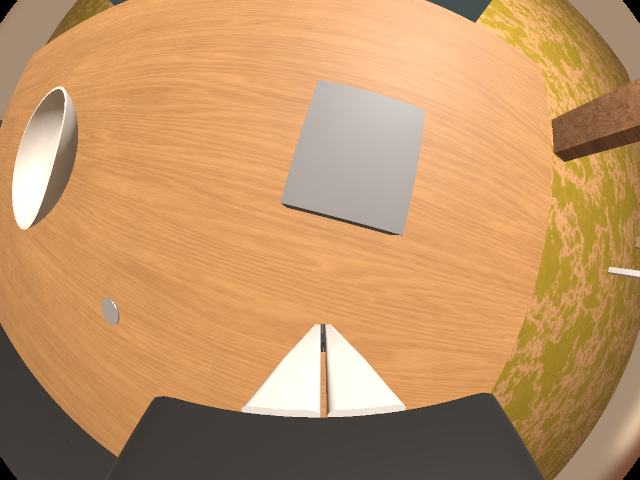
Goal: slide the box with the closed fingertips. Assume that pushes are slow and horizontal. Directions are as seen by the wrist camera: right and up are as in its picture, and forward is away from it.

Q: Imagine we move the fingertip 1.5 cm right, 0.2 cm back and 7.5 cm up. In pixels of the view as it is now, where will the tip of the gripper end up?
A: [349, 198]

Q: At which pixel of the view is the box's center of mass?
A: [356, 156]

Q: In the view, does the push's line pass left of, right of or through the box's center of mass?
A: Through it

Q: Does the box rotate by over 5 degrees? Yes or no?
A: No
